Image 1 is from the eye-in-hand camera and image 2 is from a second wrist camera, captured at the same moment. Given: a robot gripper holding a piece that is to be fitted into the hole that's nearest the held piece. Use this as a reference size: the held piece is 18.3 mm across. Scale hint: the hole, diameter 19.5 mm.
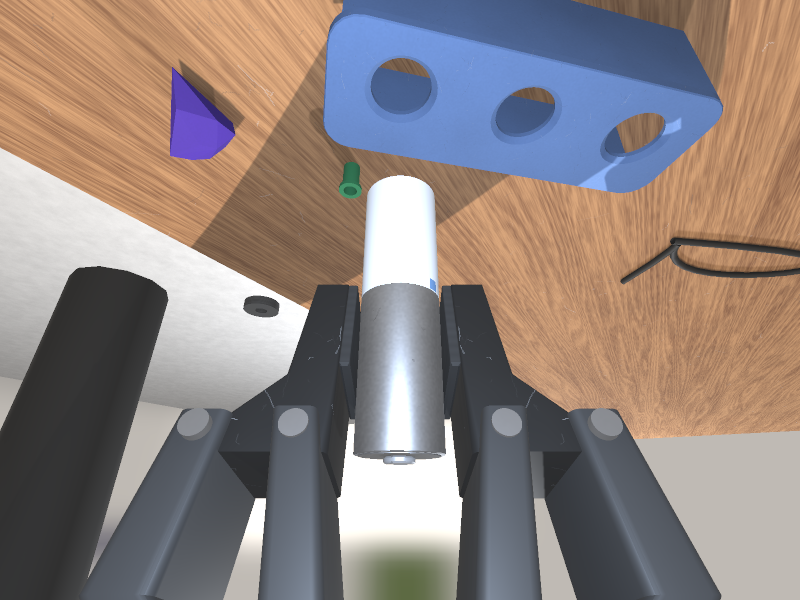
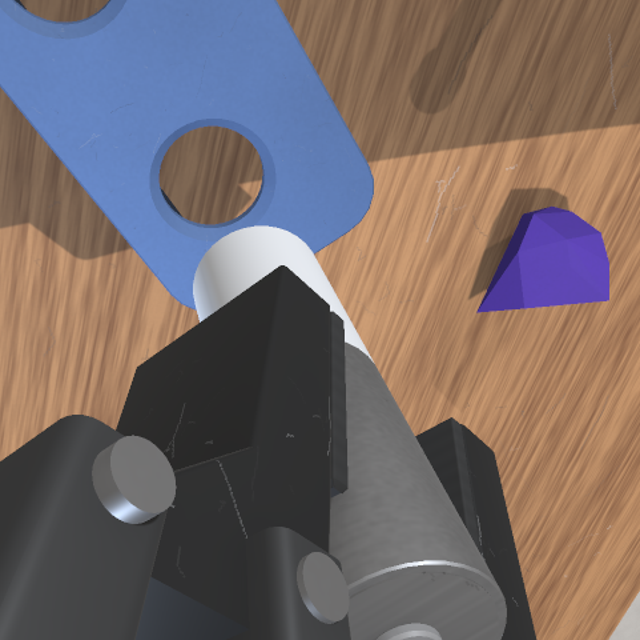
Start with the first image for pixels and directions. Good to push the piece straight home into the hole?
Yes. It's lined up and straight, so push it straight in.
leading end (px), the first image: (400, 199)
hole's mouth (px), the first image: (401, 92)
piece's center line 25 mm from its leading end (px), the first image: (400, 279)
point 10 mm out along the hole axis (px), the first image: (401, 113)
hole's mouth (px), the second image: (213, 182)
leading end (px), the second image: (257, 285)
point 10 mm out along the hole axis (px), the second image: (221, 202)
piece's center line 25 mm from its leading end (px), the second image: (294, 379)
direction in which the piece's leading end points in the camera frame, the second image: [-0.24, -0.53, 0.81]
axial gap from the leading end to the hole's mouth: 43.1 mm
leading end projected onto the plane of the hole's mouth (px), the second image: (215, 180)
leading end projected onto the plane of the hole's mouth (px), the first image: (401, 93)
